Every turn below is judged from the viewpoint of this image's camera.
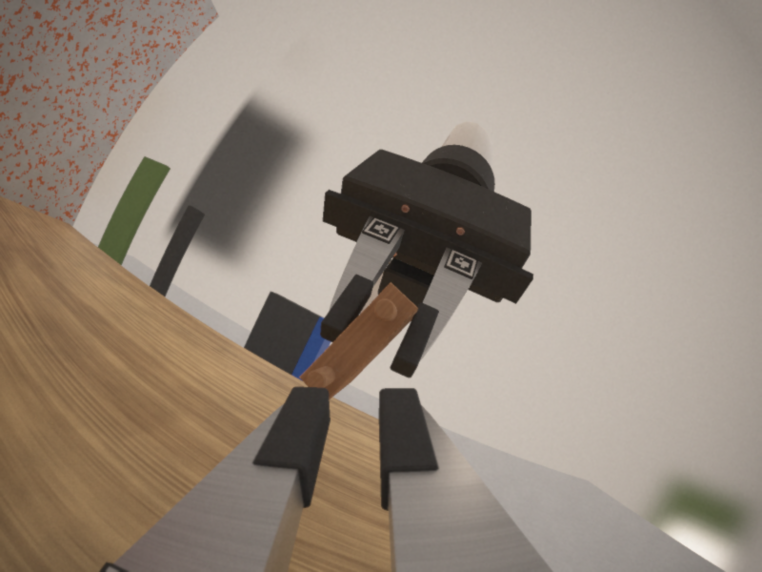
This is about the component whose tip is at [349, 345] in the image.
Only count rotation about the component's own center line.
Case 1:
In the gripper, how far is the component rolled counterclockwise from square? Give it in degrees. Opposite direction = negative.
-19.7

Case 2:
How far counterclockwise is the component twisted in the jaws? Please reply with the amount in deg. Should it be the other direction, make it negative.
-19.7
